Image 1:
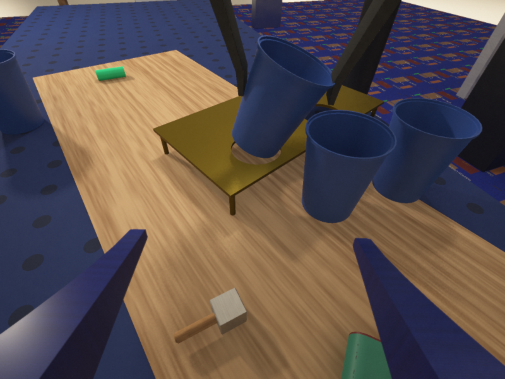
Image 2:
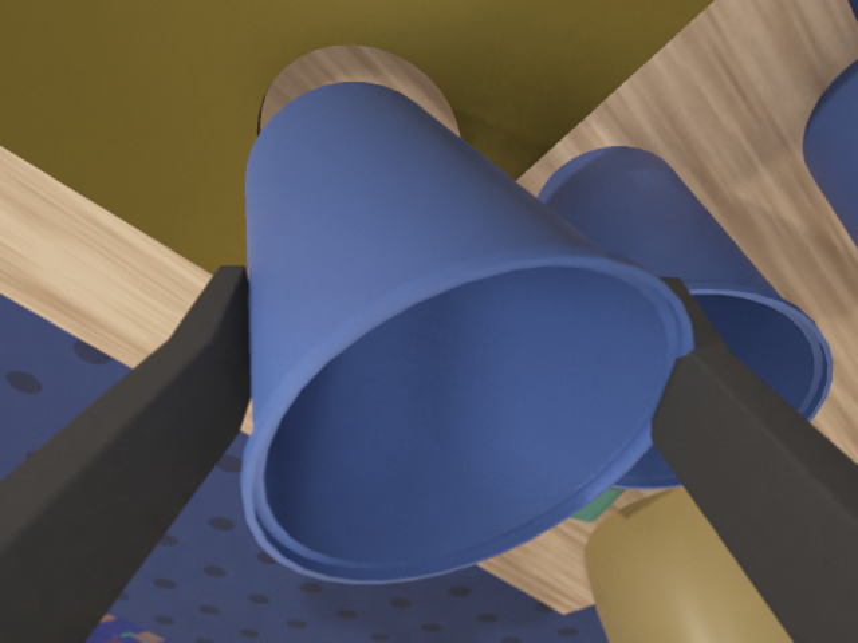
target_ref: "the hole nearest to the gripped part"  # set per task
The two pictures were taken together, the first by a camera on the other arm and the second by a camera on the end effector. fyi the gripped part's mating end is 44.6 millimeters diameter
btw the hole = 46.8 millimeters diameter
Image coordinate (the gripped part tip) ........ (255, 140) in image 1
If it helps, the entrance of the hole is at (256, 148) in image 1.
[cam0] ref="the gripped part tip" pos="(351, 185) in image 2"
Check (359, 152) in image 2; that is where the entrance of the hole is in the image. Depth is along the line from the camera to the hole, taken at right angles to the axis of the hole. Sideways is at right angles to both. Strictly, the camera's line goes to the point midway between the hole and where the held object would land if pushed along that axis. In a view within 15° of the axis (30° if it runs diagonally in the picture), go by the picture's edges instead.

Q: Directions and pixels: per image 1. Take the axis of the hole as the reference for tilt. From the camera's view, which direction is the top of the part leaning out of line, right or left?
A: Right
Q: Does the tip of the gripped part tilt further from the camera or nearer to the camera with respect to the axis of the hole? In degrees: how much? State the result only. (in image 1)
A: 2 deg further
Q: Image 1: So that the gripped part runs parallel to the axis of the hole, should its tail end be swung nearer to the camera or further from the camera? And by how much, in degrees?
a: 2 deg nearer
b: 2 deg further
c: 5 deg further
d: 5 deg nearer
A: b
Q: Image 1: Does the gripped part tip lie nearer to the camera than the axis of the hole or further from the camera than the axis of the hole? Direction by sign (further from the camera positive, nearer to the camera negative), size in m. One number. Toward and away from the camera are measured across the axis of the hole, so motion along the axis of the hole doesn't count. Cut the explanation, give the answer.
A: -0.002
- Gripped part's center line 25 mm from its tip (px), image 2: (382, 246)
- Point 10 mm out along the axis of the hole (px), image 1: (256, 139)
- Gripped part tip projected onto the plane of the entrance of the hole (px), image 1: (255, 149)
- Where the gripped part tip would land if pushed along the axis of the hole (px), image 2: (358, 162)
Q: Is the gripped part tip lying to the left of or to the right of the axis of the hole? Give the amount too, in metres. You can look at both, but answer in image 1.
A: 0.001 m left
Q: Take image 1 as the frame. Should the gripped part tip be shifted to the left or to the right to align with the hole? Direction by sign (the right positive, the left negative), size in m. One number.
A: +0.001
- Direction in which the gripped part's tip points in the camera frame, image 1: [-0.39, 0.63, 0.68]
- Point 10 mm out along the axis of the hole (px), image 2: (353, 173)
